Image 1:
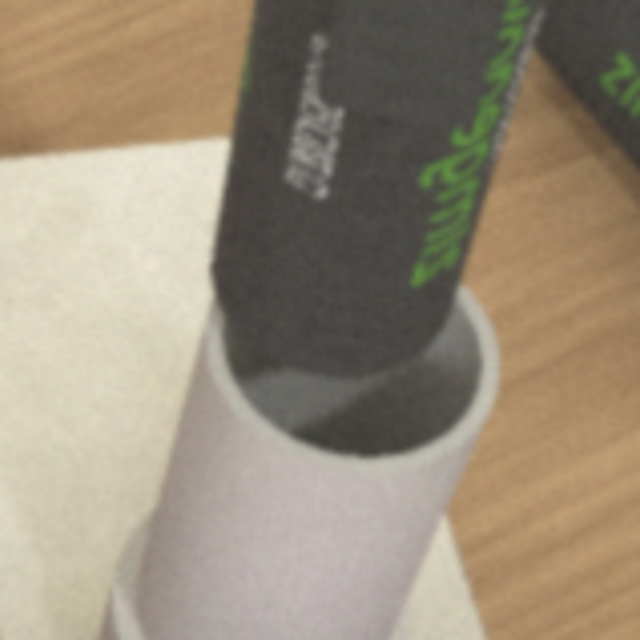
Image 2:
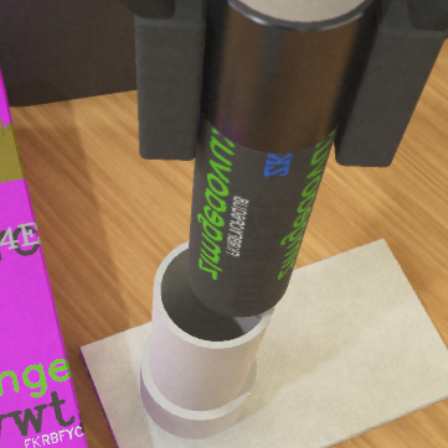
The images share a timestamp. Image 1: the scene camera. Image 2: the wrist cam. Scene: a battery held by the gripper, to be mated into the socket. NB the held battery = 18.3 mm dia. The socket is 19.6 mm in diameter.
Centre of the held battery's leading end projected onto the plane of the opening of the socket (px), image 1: [325, 299]
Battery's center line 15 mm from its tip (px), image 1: [361, 152]
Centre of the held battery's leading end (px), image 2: [238, 272]
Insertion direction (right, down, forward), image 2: [-0.08, 0.40, 0.91]
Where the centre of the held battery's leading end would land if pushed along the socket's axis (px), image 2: [236, 278]

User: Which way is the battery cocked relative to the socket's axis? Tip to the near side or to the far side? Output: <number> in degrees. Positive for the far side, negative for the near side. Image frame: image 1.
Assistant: 1.9
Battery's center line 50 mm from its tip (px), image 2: [276, 68]
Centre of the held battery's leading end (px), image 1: [331, 279]
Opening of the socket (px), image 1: [352, 347]
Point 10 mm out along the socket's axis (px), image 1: [380, 267]

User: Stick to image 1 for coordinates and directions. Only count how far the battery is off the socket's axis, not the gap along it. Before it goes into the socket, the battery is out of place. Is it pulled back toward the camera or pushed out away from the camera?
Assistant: Pushed out

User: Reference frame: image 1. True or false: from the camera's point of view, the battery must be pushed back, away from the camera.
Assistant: False
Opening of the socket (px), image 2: [215, 290]
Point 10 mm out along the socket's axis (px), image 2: [220, 265]

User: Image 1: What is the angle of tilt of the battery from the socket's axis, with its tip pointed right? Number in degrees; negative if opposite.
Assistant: 2.8

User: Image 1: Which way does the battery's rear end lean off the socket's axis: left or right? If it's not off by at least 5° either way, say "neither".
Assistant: neither
